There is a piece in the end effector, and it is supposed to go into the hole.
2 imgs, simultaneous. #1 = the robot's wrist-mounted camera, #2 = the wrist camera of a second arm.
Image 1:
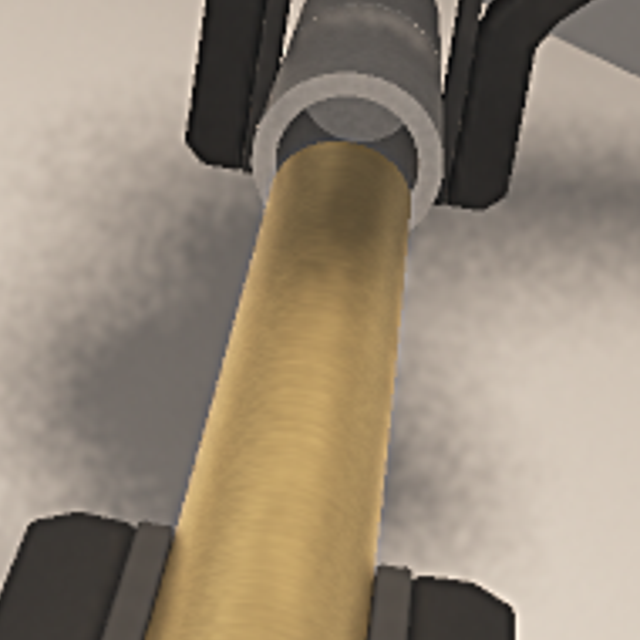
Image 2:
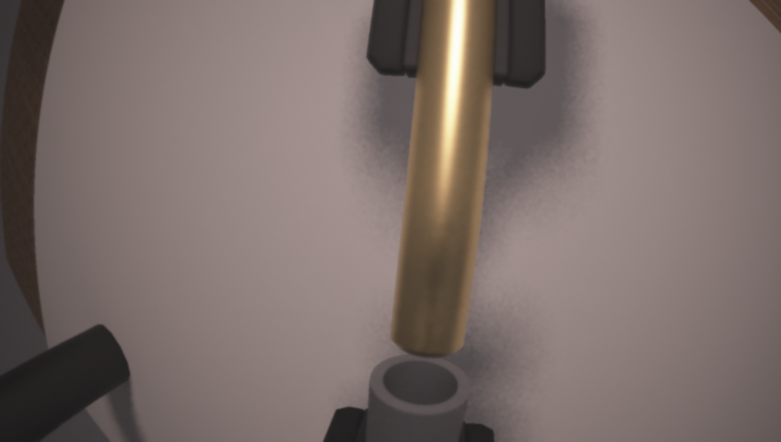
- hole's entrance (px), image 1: [347, 164]
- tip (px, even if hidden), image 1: [341, 195]
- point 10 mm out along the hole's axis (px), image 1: [339, 205]
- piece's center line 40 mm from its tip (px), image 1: [281, 516]
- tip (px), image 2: [425, 345]
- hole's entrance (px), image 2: [420, 381]
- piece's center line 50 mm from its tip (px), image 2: [457, 41]
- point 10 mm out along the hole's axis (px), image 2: [427, 332]
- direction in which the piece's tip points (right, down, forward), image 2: [-0.10, 0.99, 0.07]
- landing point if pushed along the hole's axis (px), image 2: [420, 380]
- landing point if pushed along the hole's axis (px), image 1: [346, 166]
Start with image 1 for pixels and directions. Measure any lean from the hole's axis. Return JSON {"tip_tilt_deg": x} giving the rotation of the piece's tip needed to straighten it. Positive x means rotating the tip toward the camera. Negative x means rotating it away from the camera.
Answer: {"tip_tilt_deg": -9}
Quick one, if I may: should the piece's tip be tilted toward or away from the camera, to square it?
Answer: Away
